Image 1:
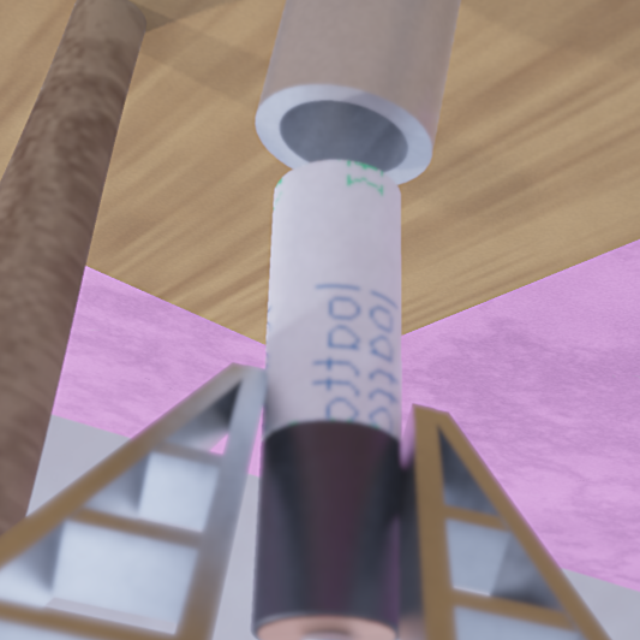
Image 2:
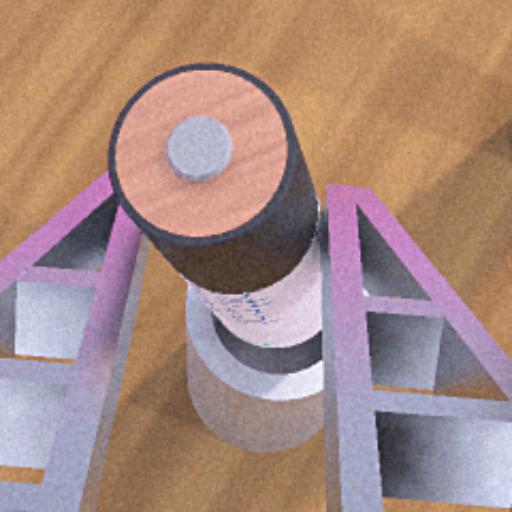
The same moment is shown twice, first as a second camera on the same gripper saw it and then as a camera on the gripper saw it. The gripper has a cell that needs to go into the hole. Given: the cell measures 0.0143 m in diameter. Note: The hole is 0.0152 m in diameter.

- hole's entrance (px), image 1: [343, 139]
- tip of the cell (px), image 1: [337, 194]
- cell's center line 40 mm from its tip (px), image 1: [329, 534]
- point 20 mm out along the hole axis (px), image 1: [309, 292]
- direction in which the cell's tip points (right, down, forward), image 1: [0.01, -0.87, 0.49]
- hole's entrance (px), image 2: [279, 306]
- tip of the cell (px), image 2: [276, 281]
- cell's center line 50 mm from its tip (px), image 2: [200, 151]
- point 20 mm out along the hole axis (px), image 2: [290, 254]
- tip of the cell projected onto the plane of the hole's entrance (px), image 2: [272, 297]
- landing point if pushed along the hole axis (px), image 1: [348, 145]
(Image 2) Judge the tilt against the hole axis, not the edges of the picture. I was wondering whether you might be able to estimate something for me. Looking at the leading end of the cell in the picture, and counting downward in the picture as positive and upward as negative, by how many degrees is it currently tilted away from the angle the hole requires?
-4°
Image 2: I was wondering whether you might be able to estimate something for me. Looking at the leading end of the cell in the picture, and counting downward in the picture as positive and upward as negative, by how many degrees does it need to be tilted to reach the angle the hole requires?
+4°
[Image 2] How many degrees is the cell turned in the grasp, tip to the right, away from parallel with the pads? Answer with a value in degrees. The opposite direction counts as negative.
9
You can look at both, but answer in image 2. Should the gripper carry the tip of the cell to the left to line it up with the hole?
no
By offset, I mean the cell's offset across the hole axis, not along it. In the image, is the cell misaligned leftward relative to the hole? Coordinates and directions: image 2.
Yes
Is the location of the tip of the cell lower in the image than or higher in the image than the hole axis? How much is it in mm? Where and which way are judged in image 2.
higher, 0.9 mm
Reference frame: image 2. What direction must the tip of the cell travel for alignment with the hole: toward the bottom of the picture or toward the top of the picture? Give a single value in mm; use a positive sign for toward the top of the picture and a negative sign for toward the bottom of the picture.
-0.9
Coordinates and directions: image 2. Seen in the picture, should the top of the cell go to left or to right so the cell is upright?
right
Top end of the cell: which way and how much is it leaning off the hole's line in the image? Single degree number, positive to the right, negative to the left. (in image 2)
-9°
